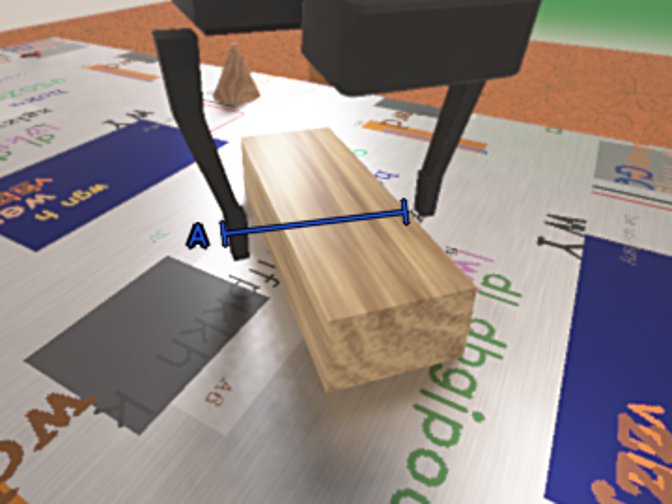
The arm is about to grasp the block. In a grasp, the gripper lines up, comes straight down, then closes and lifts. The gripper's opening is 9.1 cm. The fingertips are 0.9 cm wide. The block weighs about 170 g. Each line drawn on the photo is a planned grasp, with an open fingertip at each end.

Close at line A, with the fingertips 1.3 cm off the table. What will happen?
It's held firmly, and lifts cleanly.
